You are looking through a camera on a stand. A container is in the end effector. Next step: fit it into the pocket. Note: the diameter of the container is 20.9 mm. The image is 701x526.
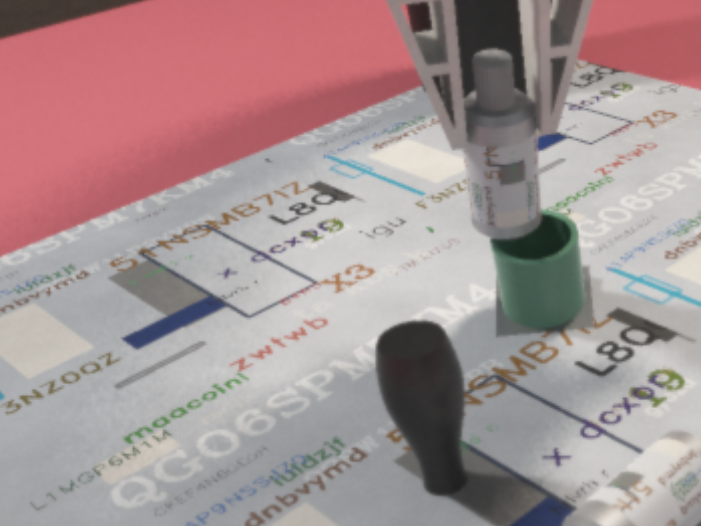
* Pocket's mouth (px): (534, 236)
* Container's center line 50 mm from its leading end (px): (492, 63)
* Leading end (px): (507, 223)
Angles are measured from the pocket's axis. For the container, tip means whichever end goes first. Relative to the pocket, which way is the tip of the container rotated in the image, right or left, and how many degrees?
Left, 4 degrees
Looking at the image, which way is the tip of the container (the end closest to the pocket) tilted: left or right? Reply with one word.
left
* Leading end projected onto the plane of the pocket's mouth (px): (508, 232)
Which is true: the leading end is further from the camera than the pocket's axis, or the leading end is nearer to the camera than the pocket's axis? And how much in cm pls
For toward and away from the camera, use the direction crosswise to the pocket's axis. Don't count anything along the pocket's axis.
Further, 0.4 cm
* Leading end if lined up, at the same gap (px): (533, 227)
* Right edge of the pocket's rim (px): (571, 230)
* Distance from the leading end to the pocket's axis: 0.8 cm
